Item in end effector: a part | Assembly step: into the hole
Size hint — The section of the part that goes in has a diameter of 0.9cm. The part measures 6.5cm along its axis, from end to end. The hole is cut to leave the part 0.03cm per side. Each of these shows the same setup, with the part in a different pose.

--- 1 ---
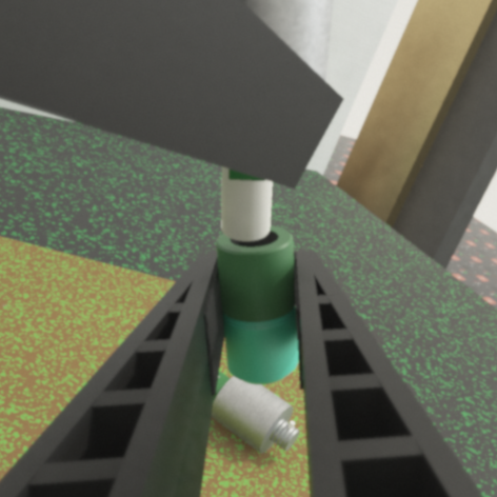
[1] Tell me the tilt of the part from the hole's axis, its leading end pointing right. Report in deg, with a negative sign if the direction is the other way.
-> -5
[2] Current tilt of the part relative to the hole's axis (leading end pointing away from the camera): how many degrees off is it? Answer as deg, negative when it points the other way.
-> 7
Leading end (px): (245, 230)
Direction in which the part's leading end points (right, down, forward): [-0.10, 0.88, 0.47]

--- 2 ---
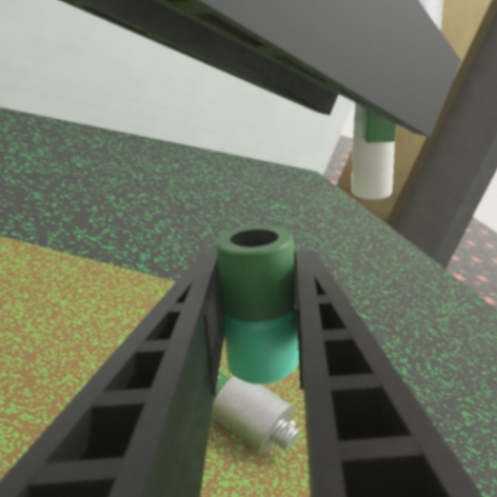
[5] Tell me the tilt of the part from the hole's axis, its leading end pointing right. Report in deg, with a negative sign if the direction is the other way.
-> -2
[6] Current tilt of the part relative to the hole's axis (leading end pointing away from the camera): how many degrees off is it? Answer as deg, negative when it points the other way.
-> 2
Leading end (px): (371, 192)
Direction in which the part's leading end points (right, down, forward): [-0.02, 0.91, 0.40]

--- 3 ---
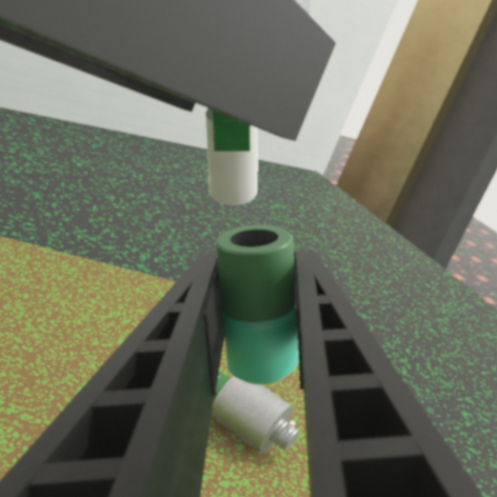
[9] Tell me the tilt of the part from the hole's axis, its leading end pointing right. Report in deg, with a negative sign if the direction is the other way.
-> -3
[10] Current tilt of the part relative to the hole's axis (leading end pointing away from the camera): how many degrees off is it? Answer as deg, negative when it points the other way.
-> 16
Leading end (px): (233, 192)
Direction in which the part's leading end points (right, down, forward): [-0.09, 0.79, 0.61]

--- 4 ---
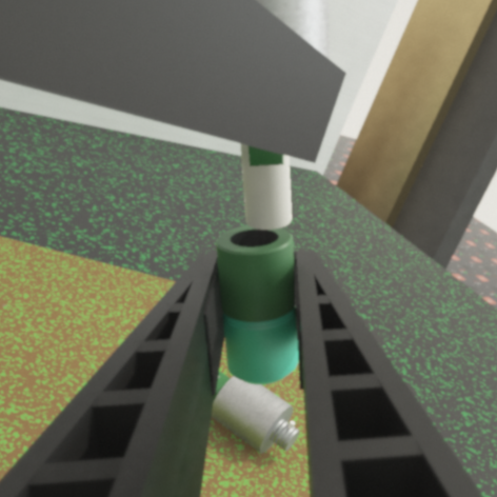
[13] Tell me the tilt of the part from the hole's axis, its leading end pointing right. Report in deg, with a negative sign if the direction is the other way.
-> 0
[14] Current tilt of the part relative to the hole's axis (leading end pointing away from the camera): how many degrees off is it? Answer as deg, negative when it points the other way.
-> 0
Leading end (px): (268, 221)
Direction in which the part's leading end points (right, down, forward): [0.01, 0.93, 0.38]

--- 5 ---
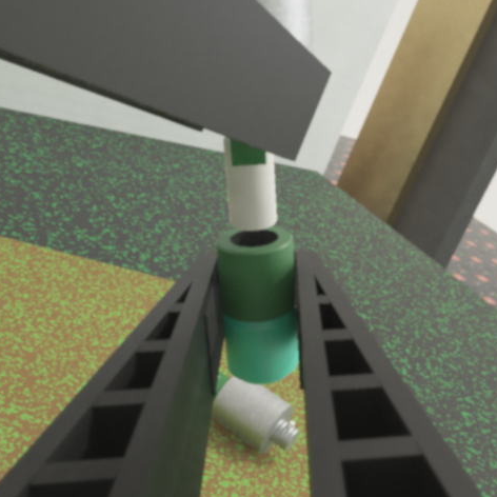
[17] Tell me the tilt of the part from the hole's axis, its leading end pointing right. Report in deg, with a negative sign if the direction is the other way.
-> 0
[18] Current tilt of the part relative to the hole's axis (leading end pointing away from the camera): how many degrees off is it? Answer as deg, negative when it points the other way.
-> 0
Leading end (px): (253, 222)
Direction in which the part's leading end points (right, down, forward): [0.01, 0.93, 0.38]

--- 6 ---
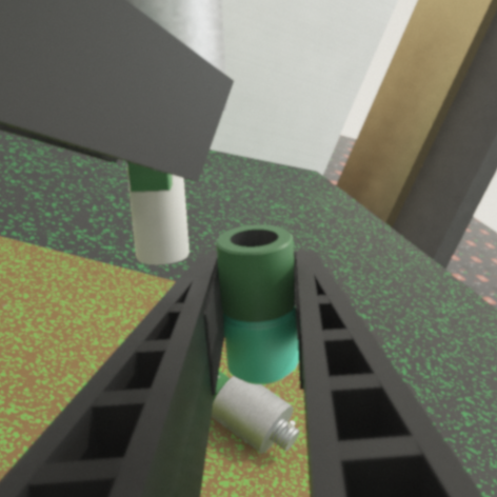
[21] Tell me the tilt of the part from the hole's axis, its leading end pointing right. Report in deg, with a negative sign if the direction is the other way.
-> -2
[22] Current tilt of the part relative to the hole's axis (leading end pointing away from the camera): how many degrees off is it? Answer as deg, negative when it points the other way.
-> -4
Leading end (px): (163, 256)
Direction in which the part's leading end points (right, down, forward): [0.00, 0.95, 0.31]

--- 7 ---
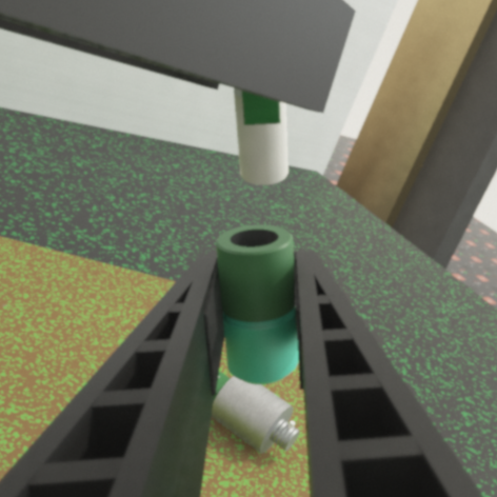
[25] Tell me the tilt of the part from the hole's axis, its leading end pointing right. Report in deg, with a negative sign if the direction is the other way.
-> 0
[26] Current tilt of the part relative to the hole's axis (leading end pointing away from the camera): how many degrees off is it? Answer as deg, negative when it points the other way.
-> 12
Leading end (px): (264, 173)
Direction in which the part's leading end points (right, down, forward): [-0.02, 0.83, 0.56]

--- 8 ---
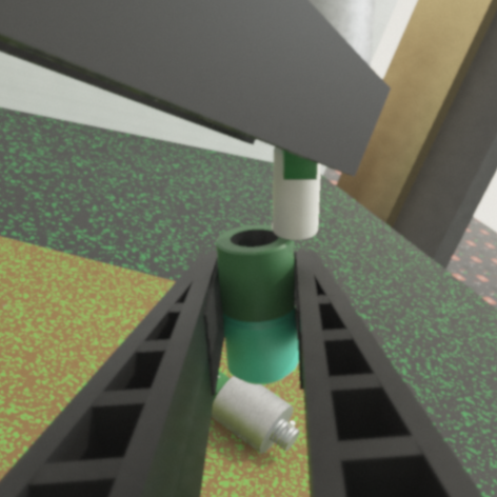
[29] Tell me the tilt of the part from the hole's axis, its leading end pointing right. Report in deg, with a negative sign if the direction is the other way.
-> -4
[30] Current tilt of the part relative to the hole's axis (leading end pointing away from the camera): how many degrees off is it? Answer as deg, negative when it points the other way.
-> 4
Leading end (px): (294, 230)
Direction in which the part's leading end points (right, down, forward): [-0.06, 0.90, 0.42]
